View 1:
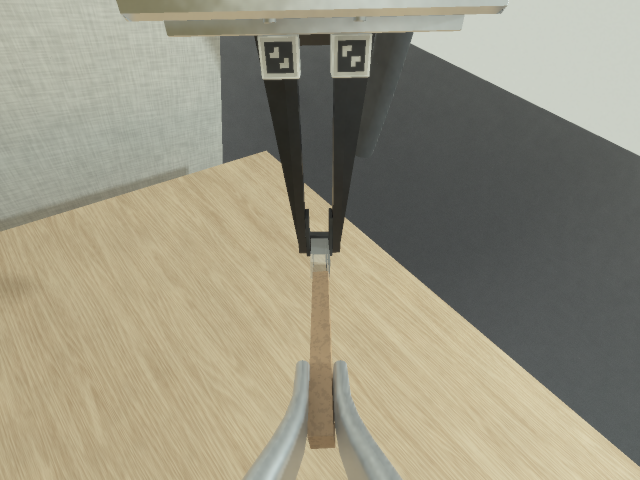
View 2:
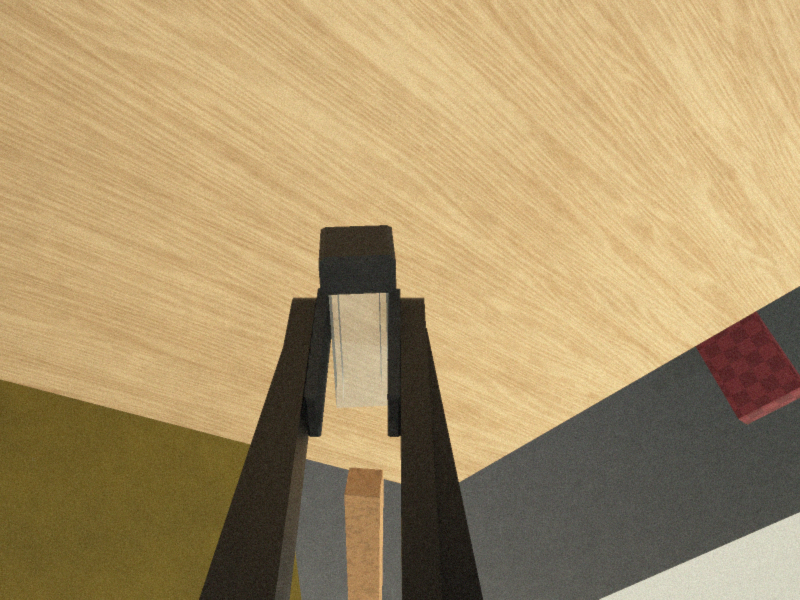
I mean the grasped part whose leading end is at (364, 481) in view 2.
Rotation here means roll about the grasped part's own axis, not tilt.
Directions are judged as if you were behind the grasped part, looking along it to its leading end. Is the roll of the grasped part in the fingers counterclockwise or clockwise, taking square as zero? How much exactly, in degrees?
6.1° counterclockwise
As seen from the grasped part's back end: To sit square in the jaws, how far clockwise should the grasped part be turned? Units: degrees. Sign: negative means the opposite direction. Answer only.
6.1
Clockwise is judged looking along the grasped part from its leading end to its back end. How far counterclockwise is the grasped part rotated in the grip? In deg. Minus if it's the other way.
-6.1
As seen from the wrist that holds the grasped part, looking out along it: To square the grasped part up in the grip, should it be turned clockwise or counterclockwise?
Clockwise
